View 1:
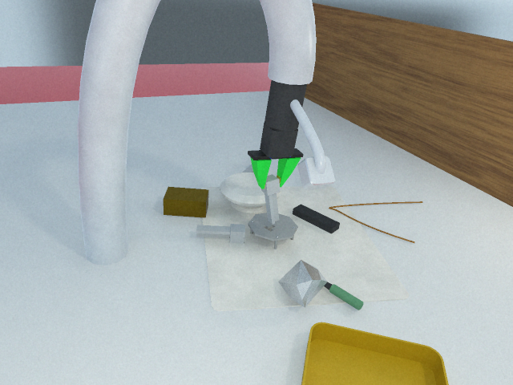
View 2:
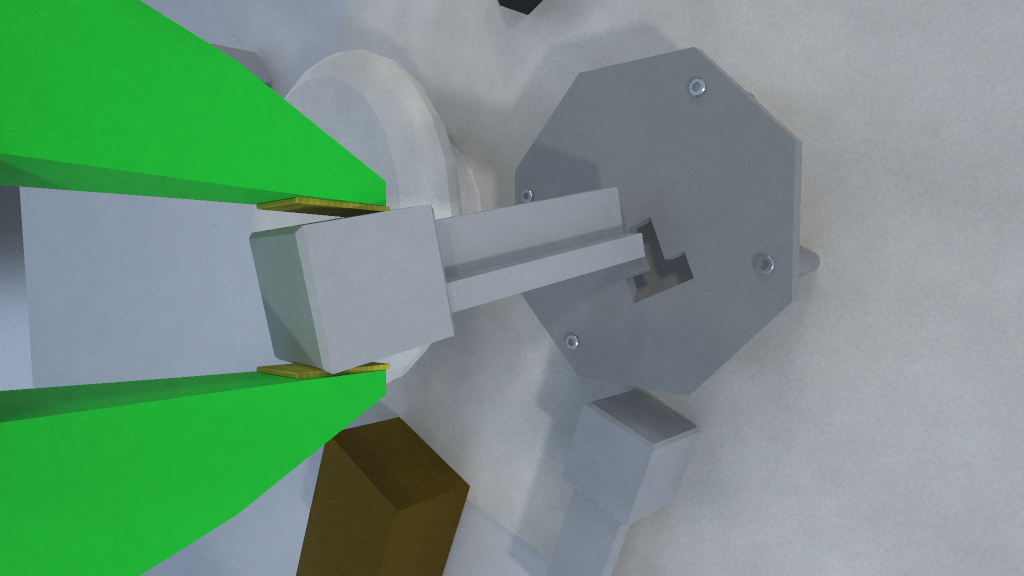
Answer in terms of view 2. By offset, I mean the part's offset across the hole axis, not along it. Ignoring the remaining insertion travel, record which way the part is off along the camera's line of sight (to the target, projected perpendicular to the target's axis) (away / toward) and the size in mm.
Away, 4.7 mm
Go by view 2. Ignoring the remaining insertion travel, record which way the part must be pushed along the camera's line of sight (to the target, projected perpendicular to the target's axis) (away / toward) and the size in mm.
Toward, 4.7 mm
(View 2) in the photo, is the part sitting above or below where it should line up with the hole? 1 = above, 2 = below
1
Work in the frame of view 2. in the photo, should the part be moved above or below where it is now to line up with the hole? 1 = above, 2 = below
2
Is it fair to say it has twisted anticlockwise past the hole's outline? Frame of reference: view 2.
No
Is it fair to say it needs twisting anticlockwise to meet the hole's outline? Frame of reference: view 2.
Yes
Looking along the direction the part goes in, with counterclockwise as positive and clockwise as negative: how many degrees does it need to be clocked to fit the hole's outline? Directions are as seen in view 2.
20°
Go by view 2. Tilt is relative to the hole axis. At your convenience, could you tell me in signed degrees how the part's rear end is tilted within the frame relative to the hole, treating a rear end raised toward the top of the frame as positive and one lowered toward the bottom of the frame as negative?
-10°
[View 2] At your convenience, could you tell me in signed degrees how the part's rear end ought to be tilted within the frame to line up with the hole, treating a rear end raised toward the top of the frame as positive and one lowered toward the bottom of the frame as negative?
+10°
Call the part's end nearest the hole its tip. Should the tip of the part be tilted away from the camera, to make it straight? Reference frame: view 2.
Yes
